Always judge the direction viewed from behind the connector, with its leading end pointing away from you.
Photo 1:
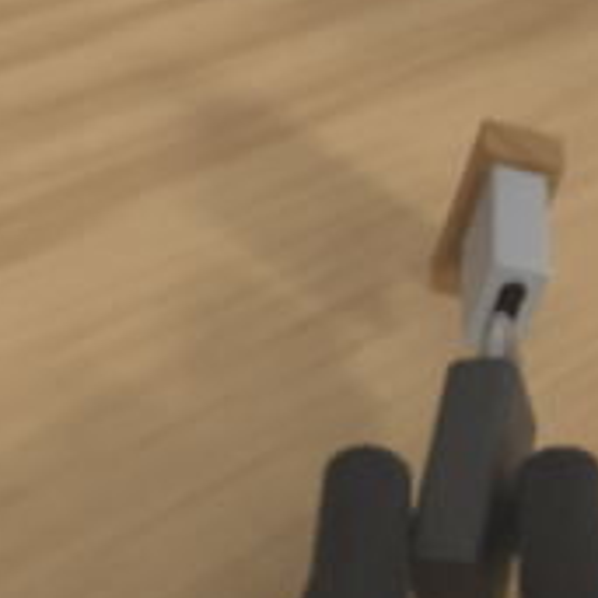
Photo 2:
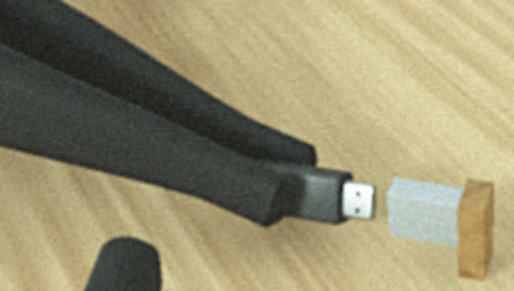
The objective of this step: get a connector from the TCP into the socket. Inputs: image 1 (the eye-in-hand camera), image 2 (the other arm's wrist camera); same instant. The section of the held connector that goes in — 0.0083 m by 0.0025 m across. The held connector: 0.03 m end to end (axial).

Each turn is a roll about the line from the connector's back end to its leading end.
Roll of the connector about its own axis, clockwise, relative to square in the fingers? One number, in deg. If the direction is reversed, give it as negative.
-13
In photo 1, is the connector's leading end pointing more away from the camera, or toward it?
away
